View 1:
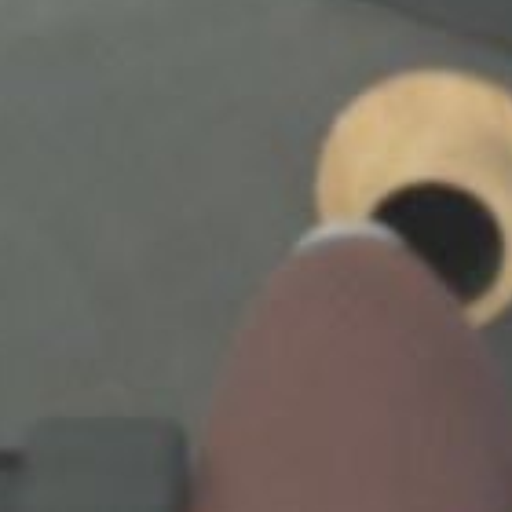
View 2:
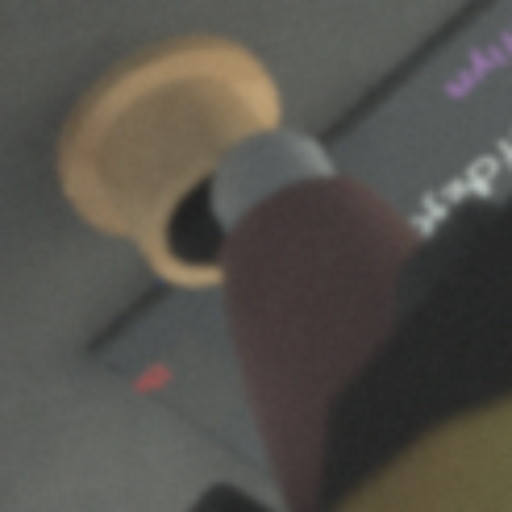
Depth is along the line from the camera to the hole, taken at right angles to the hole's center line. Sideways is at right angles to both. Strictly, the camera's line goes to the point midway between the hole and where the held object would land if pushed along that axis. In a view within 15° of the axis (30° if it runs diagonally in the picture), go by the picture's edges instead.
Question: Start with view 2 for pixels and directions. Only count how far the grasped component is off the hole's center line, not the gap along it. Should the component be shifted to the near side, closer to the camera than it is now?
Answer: No
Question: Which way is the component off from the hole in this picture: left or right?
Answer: right
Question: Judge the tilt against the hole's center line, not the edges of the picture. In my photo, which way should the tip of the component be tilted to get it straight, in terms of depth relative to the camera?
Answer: Away from the camera
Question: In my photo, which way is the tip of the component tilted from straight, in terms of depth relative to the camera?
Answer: Toward the camera
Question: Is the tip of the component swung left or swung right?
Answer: It's swung right.
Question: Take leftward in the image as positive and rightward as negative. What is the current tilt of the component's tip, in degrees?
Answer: -5.9°
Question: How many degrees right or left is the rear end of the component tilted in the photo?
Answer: 5.9° left.
